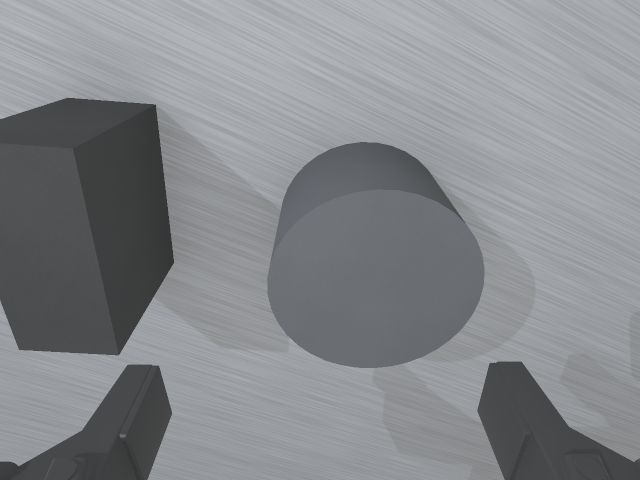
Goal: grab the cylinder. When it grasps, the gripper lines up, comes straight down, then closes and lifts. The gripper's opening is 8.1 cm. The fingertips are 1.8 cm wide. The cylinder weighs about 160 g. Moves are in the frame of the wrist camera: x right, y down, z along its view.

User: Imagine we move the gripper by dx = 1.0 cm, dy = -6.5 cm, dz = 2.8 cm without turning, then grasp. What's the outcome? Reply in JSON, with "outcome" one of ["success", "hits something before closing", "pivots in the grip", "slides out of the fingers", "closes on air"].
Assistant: {"outcome": "slides out of the fingers"}

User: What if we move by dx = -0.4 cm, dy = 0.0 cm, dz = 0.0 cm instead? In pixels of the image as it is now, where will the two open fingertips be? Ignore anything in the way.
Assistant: (152, 389) and (468, 386)

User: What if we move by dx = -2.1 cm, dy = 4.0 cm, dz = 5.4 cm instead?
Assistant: (165, 440) and (372, 439)

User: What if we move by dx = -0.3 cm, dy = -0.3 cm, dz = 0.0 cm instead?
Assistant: (156, 376) and (472, 373)
